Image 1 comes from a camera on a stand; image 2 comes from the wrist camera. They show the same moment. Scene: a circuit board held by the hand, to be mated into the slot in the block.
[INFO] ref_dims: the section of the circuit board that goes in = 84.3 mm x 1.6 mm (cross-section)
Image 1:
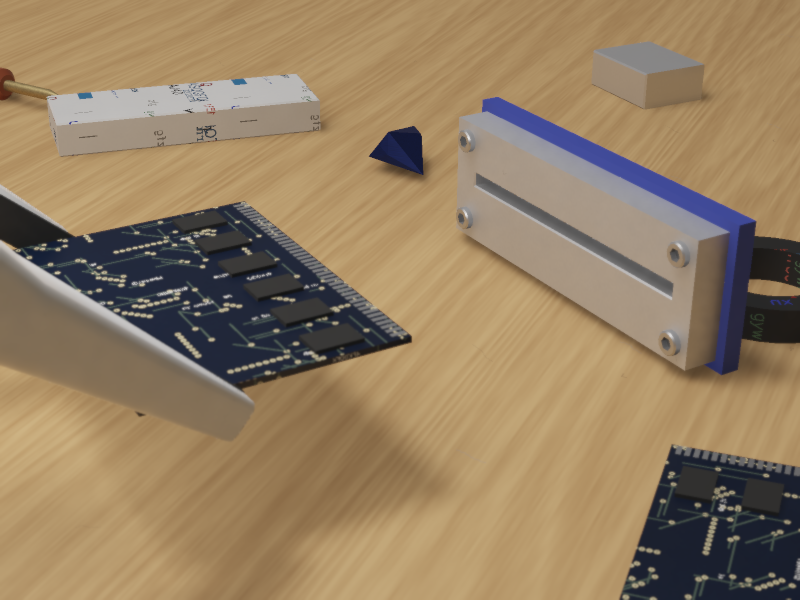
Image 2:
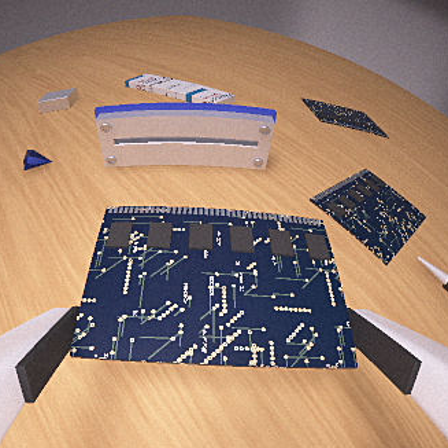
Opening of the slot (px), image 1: (564, 230)
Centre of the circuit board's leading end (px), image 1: (320, 264)
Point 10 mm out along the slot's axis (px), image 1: (534, 238)
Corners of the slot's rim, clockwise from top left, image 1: (474, 173), (672, 284), (670, 297), (474, 185)
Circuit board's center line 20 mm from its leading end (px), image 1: (241, 283)
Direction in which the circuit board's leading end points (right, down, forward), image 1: [0.87, -0.22, 0.45]
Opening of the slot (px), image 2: (186, 140)
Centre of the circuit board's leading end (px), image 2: (217, 209)
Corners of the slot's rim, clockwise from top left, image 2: (113, 139), (258, 141), (257, 147), (114, 144)
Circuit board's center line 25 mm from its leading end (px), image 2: (219, 260)
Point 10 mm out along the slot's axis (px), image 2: (186, 147)
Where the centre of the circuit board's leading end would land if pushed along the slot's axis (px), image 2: (208, 120)
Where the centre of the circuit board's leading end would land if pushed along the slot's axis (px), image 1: (597, 198)
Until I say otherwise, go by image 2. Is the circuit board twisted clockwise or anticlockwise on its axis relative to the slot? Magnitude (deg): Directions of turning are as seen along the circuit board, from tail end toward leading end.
0 degrees
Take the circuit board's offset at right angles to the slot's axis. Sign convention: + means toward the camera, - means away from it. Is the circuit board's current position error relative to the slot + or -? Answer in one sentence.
The error is +.
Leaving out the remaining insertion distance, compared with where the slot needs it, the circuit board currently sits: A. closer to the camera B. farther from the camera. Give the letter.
A
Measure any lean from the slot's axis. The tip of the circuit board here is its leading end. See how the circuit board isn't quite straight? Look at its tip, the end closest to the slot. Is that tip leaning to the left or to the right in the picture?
Right
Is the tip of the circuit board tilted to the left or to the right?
The tip is tilted to the right.
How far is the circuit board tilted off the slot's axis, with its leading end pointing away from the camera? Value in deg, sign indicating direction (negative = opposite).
0
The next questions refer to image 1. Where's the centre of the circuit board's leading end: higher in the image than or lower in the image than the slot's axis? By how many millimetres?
6 mm higher
